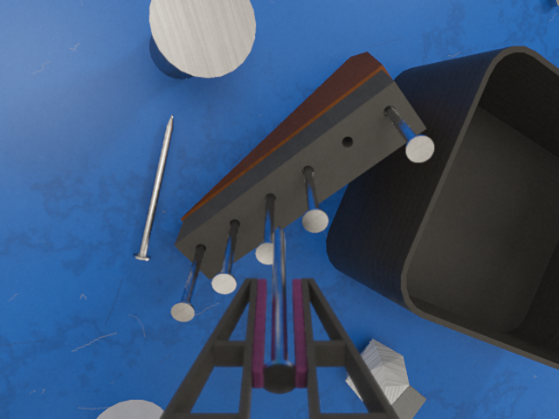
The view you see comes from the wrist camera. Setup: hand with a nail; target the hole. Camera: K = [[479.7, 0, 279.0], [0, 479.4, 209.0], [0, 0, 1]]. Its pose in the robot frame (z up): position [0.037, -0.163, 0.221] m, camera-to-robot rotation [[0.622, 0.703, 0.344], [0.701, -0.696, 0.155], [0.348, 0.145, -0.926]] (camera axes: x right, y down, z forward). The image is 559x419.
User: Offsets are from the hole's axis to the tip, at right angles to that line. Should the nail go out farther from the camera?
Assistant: No
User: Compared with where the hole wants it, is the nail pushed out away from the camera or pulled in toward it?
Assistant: Pushed out
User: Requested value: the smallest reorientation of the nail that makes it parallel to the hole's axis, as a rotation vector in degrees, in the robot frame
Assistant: [1, 0, 0]
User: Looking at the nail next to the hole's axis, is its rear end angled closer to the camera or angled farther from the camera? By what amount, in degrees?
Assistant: Closer, 1°
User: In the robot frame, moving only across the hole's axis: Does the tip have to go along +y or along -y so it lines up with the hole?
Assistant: +y
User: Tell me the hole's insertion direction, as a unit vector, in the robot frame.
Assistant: [0.00, 0.45, -0.90]
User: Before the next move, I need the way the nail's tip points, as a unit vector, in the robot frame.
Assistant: [0.01, 0.44, -0.90]
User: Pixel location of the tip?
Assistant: (278,226)
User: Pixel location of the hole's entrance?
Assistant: (347,142)
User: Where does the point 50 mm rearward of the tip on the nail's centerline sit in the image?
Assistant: (279,329)
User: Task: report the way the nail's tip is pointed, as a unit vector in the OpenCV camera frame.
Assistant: [0.00, -0.43, 0.90]
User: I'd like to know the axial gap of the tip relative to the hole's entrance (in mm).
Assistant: 39 mm
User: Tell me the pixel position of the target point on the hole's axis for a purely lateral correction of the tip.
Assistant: (363,182)
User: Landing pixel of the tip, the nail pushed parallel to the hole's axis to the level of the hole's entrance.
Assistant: (279,179)
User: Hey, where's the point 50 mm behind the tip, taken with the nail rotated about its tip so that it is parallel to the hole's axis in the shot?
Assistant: (278,331)
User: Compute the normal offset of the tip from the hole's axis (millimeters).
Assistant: 30 mm
